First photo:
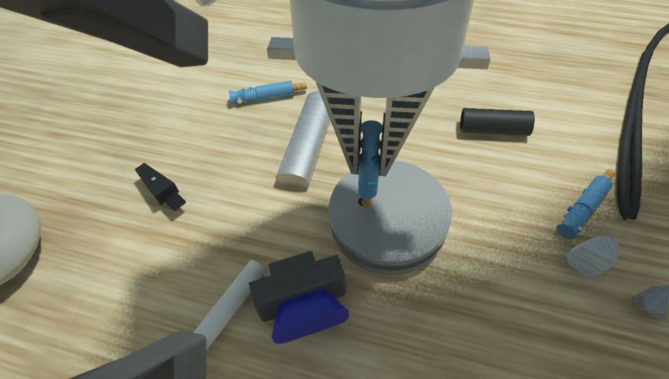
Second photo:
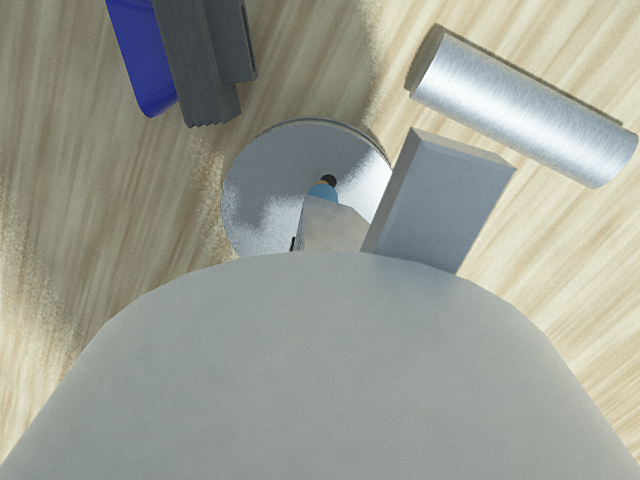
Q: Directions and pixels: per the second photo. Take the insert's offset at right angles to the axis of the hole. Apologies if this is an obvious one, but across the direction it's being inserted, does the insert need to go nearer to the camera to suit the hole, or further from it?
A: nearer
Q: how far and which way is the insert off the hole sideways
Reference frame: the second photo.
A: 2 mm left
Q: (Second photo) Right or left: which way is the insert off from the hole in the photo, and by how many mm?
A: Left, 2 mm
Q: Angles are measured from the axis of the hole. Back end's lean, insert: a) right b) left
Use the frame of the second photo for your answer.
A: a
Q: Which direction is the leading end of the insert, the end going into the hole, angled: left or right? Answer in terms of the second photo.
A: left
